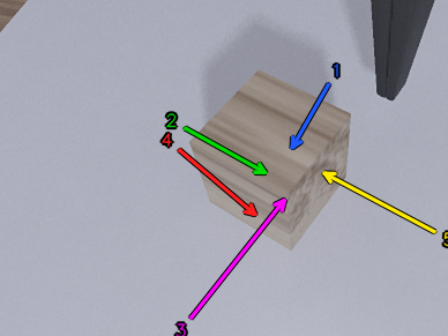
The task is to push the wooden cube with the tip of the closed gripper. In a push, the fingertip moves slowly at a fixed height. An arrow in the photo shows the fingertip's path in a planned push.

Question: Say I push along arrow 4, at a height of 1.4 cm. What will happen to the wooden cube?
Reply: It slides, and turns counterclockwise by about 45° (seen from above).
